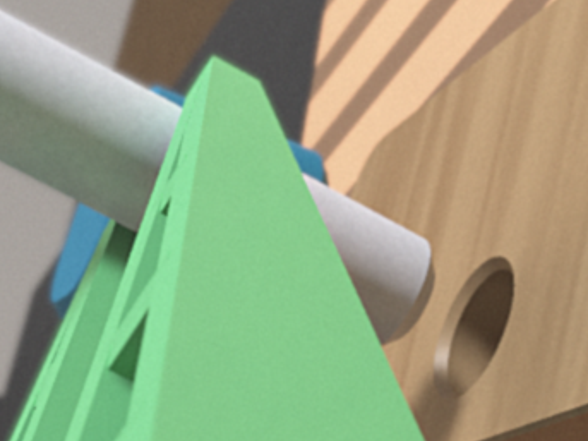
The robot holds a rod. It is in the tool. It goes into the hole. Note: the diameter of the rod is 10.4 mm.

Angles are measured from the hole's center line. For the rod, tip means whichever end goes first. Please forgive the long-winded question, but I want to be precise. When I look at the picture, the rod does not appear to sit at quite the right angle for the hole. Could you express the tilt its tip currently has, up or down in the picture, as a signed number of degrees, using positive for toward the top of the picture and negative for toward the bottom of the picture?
-6°
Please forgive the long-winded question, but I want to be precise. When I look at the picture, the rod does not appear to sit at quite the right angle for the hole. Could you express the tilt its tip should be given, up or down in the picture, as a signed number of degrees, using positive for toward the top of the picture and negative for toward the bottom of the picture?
+6°
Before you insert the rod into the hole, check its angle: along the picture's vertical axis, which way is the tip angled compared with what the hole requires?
Down
